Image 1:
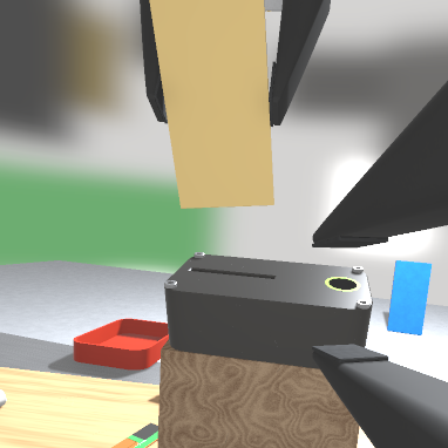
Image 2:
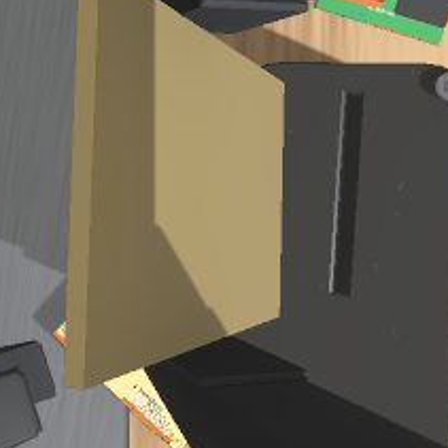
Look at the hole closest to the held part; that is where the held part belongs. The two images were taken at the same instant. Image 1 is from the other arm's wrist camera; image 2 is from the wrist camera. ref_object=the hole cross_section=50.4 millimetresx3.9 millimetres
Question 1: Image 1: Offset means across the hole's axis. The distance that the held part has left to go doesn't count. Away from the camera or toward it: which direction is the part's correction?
Away from the camera.
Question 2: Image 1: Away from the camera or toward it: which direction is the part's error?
Toward the camera.
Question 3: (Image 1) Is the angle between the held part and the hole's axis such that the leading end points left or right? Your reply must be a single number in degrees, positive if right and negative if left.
+5
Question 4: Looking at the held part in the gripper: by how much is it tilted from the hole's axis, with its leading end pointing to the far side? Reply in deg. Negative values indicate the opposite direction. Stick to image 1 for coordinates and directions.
-1
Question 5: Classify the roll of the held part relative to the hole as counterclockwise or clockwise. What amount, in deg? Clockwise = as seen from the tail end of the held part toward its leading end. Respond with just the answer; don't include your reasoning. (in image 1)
Counterclockwise, 4 deg
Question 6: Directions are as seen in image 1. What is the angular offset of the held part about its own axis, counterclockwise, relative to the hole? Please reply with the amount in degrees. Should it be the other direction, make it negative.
+4
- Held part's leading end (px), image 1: (227, 206)
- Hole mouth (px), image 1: (231, 273)
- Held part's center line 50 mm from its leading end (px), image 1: (216, 100)
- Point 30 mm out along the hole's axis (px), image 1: (231, 223)
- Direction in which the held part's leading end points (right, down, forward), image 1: [0.06, 0.91, 0.40]
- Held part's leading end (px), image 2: (275, 198)
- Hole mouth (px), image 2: (346, 193)
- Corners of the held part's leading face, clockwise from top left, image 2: (271, 83), (284, 82), (279, 316), (266, 315)
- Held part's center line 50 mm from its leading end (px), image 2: (197, 187)
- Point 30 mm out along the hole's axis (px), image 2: (322, 200)
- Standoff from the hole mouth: 41 mm
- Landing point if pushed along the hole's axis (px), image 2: (315, 189)
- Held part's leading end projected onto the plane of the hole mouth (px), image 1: (228, 278)
